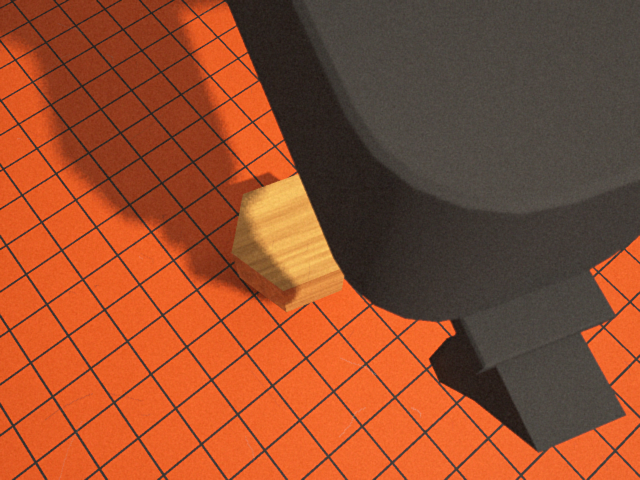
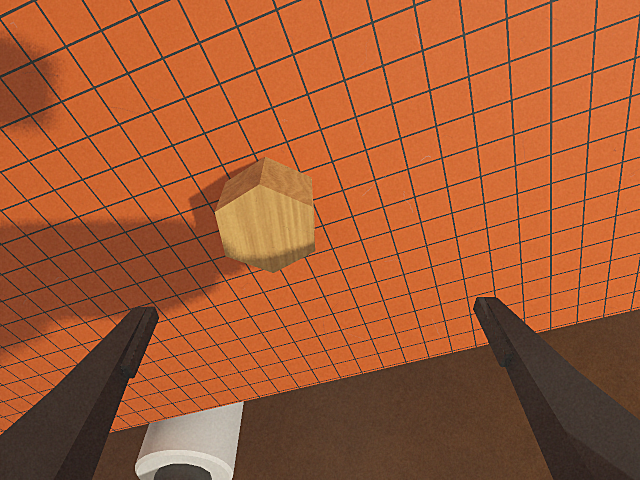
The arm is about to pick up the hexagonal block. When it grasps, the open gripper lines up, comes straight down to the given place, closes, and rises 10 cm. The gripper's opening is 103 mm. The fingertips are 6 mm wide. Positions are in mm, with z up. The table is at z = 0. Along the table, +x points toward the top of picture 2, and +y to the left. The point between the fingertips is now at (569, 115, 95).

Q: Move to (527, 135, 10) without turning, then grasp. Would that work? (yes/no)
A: no

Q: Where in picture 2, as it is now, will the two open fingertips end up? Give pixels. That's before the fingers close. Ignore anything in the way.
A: (188, 253) and (370, 248)

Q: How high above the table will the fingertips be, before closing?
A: 10 mm

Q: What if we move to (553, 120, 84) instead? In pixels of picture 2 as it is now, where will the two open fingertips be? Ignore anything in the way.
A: (165, 320) and (442, 312)

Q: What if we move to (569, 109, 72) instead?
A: (194, 265) and (469, 257)

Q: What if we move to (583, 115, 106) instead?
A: (132, 306) and (500, 296)

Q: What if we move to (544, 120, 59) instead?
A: (187, 291) and (421, 284)
